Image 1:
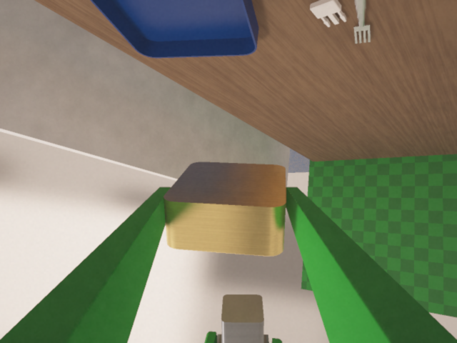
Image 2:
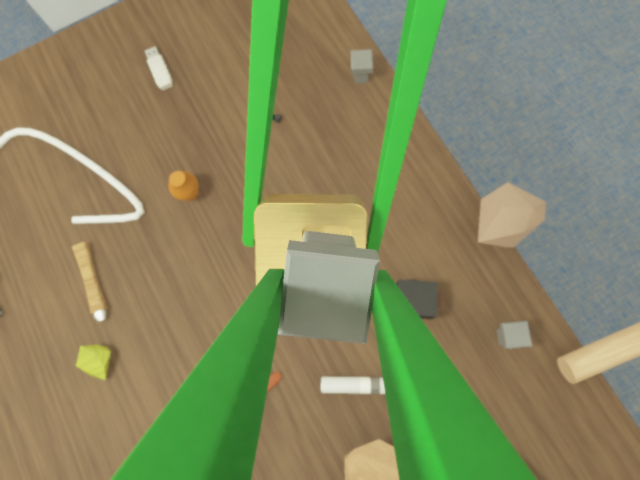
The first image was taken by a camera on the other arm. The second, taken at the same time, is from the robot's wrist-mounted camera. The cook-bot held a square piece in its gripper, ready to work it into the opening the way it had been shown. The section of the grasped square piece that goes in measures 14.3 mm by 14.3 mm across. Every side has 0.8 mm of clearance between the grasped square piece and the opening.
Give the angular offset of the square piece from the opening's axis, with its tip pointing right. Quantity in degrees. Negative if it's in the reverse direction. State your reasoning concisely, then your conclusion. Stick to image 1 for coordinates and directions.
Tip at [242, 307]
10 mm back along its center line: [242, 330]
If it were straight, that would be at [242, 330]
The difference has a component of 0.4 px right
At about 2.81 px/mm, that's 0.4 / 2.81 = 0.1 mm
Its tail end leans asin(0.1 / 10) = 1° that way, so its tip points left
Answer: -1
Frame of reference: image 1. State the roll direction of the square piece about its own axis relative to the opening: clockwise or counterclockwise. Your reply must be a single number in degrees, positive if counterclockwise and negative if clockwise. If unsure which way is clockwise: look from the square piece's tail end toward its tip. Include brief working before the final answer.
Across its tip, its midline runs from [221, 307] to [263, 307]
Matched to the opening, that would run from [222, 306] to [263, 309]
So it's rolled about 6° clockwise
Answer: -6
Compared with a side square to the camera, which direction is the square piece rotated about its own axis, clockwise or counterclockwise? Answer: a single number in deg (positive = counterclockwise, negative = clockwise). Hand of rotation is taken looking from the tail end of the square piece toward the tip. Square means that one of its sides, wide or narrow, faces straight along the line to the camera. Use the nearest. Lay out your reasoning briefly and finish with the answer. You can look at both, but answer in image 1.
Across its tip, its midline runs from [221, 307] to [263, 307]
Square to the camera, that would run from [221, 307] to [263, 307]
So it's rolled about 0°
Answer: 0
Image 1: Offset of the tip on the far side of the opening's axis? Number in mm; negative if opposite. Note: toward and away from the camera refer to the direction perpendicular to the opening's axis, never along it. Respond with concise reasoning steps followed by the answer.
Image 1: tip at [242, 307], opening at [244, 230]
Image 2: tip at [326, 258], opening at [326, 249]
Let g be the gap along the axis, d the offset away from image 1's camera, and s the offset to the right in image 1
s ≈ -0.4 mm
In image 1 it looks 26.4 mm out along the axis: 0.88 g - 0.47 d = 26.4
In image 2 it looks 2.6 mm out along the axis: 0.29 g + 0.95 d + 0.09 s = 2.6
Solving: g = 27.1 mm, d = -5.5 mm
Answer: -5.5
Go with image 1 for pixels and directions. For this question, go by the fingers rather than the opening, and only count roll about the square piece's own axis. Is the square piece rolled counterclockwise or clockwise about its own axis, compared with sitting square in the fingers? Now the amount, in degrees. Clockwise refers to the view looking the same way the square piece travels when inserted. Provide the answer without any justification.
clockwise, 6 degrees
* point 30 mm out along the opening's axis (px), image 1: [243, 304]
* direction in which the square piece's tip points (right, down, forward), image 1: [-0.02, -0.95, -0.32]
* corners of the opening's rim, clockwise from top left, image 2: [301, 225], [351, 225], [350, 272], [302, 271]
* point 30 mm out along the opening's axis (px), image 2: [325, 281]
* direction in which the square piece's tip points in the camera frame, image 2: [0.00, -0.27, 0.96]
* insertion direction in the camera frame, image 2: [0.02, -0.27, 0.96]
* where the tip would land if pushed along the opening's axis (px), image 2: [326, 232]
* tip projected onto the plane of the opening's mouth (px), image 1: [243, 238]
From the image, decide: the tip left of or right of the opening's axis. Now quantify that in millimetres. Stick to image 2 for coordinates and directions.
right, 0.1 mm
